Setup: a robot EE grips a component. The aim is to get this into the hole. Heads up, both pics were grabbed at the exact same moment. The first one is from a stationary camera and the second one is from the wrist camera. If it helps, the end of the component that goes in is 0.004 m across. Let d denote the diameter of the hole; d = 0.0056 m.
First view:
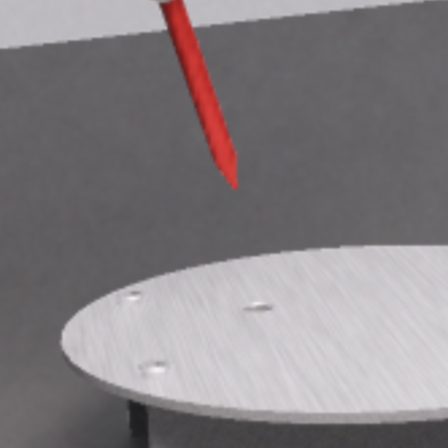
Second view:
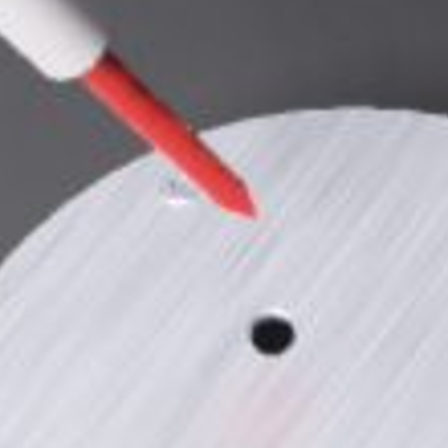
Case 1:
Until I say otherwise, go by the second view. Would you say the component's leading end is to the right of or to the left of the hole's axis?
right
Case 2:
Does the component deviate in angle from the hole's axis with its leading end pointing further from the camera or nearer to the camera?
nearer
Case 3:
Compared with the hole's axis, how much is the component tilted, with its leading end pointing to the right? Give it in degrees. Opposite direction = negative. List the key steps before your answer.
Leading end at (255, 216)
30 mm back along its center line: (120, 88)
If it were straight, that would be at (221, 66)
The difference has a component of 104.5 px to the left
At about 10.14 px/mm, that's 104.5 / 10.14 = 10.3 mm
Its tail end leans asin(10.3 / 30) = 20° that way, so its leading end points to the right
=> +20
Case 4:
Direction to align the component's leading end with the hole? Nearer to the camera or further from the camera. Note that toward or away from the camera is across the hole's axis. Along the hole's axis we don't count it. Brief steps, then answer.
The second view: leading end at (255, 216), hole at (272, 332)
The first view: leading end at (235, 188), hole at (258, 307)
Let g be the gap along the axis, d the offset away from the second view's camera, and s the offset to the right in the second view
s ≈ 1.1 mm
In the second view it looks 13.2 mm out along the axis: 0.44 g + 0.9 d - 0.01 s = 13.2
In the first view it looks 20.9 mm out along the axis: 0.97 g + 0.15 d + 0.21 s = 20.9
Solving: g = 20.6 mm, d = 4.6 mm
=> nearer
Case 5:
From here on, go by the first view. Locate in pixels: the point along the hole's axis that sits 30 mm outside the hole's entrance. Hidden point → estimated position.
(250, 138)
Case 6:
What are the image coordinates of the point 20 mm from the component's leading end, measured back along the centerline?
(200, 87)
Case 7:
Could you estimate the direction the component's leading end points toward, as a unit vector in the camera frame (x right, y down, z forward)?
[0.36, 0.80, 0.48]
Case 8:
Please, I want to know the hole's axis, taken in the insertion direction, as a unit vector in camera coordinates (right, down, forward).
[0.09, 0.95, 0.31]
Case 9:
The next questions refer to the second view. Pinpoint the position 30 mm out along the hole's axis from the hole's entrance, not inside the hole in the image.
(244, 211)
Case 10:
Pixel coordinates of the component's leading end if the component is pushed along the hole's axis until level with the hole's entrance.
(273, 298)
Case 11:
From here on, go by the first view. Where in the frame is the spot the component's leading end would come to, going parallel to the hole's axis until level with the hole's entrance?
(240, 302)
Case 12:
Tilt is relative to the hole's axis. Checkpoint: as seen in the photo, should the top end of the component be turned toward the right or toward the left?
right
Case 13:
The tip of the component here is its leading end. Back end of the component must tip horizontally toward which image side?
Right
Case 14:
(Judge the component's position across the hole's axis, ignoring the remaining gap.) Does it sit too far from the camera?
Yes.
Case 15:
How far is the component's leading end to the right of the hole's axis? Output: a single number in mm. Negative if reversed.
-3.0
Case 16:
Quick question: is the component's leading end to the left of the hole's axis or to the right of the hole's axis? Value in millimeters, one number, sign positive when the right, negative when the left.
-3.0
